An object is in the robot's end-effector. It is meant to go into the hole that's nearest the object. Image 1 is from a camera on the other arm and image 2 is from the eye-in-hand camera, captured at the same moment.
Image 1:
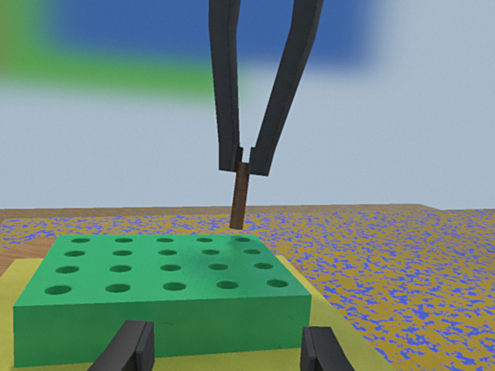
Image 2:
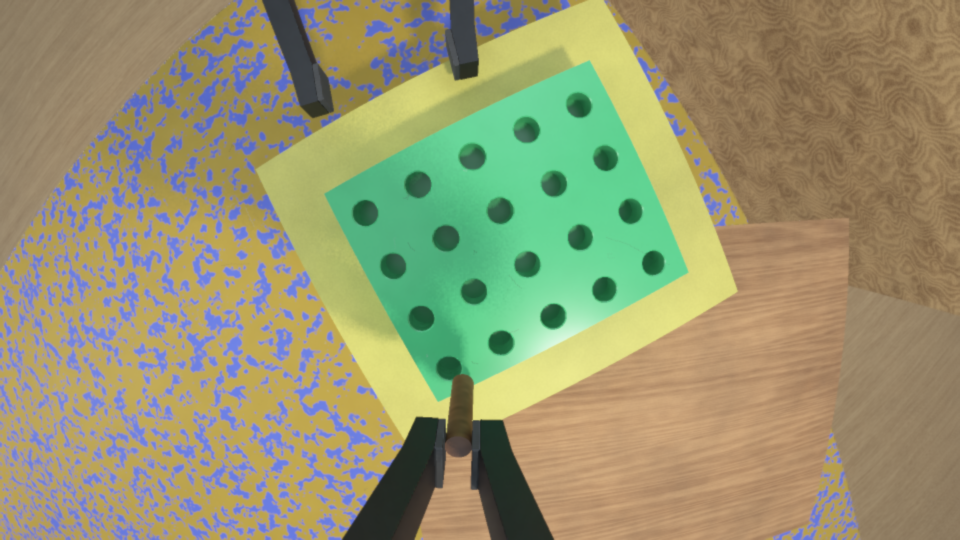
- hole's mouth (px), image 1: (242, 239)
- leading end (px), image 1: (235, 228)
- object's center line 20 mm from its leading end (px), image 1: (240, 194)
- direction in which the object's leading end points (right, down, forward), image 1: [-0.13, 0.99, 0.02]
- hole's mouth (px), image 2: (449, 368)
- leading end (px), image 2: (462, 383)
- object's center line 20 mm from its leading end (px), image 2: (460, 412)
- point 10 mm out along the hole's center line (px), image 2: (448, 377)
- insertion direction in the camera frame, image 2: [-0.03, -0.14, 0.99]
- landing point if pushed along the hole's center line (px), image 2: (463, 379)
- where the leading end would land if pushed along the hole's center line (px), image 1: (235, 236)
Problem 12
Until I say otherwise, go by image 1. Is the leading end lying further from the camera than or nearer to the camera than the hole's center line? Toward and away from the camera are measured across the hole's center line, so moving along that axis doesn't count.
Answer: further
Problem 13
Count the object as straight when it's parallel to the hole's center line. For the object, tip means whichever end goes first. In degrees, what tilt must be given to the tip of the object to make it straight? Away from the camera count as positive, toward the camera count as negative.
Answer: +7°
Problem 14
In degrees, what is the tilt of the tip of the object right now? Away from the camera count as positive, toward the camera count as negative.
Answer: -7°
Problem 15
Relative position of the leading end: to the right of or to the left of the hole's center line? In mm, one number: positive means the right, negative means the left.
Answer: -4.0
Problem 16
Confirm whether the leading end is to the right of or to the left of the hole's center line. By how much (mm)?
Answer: 4.0 mm left
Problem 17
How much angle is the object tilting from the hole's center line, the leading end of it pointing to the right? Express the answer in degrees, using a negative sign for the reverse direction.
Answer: -4
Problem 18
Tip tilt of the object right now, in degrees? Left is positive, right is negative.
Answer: +4°
